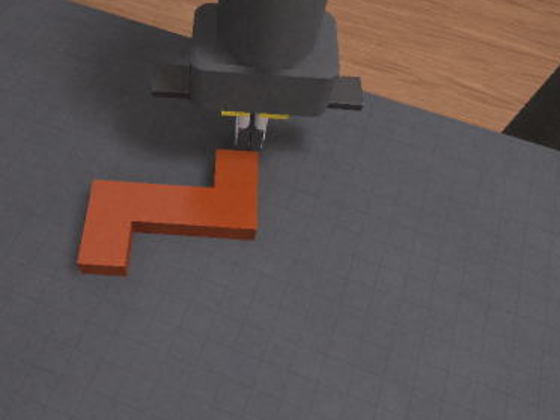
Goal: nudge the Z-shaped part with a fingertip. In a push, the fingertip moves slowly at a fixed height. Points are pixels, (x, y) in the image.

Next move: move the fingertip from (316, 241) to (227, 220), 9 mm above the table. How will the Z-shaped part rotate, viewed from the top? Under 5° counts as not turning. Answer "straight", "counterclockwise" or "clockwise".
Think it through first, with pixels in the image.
In the image, it goes mostly left.
The center of mass is at (173, 210).
The push's line passes through the center of mass.
Pushing left, through the center of mass, slides it with almost no turn.
Answer: straight
